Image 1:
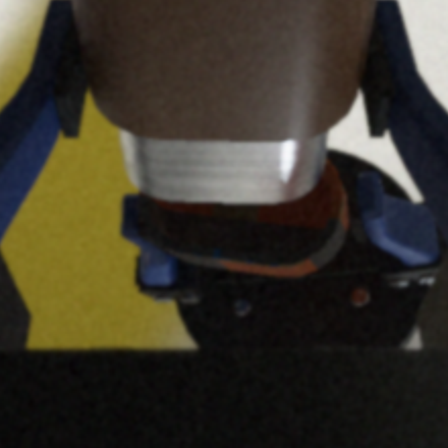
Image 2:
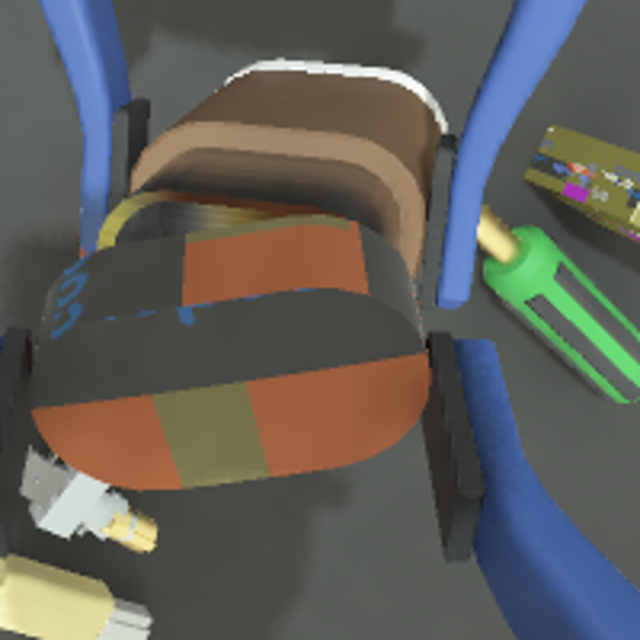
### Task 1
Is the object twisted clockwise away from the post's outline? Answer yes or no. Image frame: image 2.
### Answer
No

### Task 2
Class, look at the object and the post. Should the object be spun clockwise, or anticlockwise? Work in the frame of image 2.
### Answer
clockwise

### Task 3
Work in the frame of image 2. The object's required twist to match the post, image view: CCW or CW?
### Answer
CW

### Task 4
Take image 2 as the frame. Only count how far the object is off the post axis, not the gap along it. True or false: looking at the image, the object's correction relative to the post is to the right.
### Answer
False

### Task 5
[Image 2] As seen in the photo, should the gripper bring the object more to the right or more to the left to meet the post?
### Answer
It should bring it more to the left.

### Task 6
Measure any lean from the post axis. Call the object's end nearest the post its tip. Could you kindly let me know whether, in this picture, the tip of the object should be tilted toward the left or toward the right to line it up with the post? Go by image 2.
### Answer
The tip should be tilted toward the right.

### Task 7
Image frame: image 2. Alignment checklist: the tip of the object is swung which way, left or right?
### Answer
left

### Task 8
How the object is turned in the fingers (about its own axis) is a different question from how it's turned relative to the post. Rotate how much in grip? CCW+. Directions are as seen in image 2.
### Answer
-12°

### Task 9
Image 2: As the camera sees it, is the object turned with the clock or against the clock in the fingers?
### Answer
against

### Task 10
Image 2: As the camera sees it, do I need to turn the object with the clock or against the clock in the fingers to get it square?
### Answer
with

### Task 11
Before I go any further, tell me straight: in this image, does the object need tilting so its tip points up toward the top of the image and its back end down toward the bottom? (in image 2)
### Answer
No

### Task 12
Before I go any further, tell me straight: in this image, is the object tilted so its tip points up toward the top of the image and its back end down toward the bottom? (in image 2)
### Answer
Yes
